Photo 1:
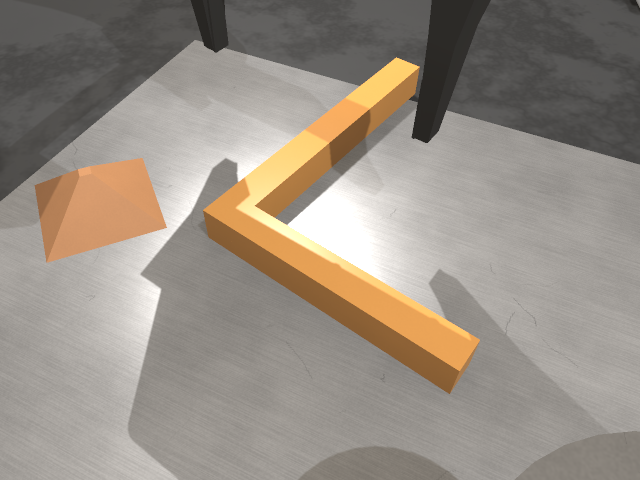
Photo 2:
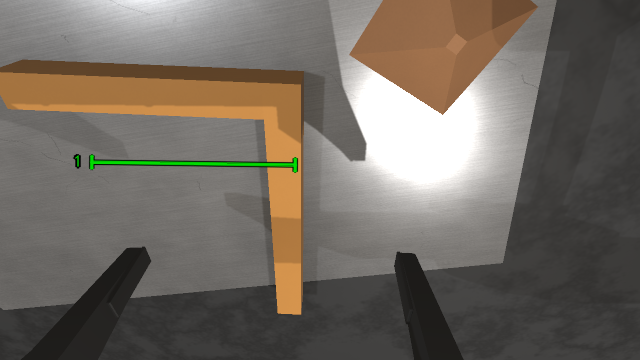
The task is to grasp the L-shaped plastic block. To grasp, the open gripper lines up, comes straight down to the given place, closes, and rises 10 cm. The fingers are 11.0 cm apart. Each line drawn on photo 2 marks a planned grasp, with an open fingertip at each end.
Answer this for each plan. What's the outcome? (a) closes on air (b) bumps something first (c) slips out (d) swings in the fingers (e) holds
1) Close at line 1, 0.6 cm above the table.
b
